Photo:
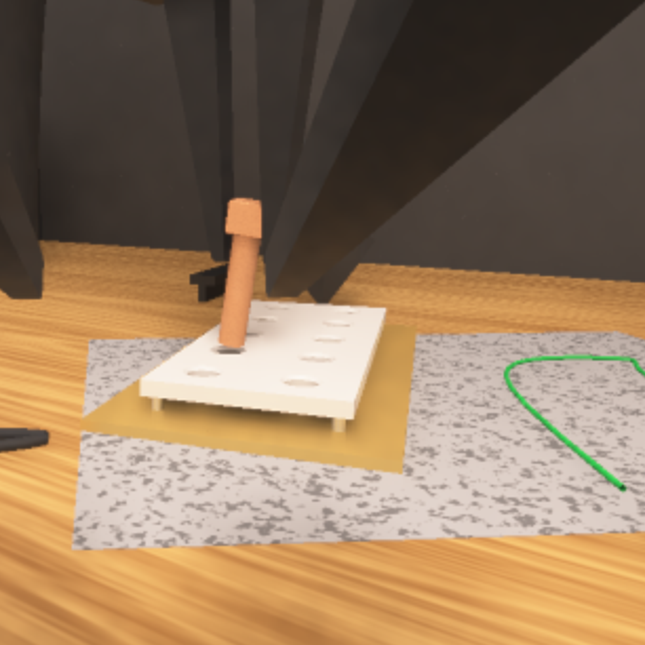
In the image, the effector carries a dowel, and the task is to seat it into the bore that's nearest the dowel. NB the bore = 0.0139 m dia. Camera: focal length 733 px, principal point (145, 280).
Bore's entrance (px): (228, 349)
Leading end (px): (231, 343)
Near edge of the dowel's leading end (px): (231, 346)
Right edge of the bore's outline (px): (243, 350)
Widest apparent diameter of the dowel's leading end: 27 px
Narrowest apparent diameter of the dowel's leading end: 8 px
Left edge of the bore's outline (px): (212, 349)
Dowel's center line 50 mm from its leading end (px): (247, 236)
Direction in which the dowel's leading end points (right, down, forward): [-0.12, 0.97, 0.22]
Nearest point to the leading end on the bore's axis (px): (228, 343)
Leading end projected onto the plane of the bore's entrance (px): (231, 349)
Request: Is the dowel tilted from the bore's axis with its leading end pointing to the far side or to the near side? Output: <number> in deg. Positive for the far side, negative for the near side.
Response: 4
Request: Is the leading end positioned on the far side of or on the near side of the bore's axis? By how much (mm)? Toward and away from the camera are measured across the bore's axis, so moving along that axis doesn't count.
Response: Hard to tell from this view: probably between 14.0 mm to the near side and 4.0 mm to the far side. A closer look or another angle would help.
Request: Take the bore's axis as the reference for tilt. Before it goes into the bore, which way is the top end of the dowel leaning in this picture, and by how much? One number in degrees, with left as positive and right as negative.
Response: -7°
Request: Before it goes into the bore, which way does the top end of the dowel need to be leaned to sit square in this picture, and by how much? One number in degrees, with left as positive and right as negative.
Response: 7°
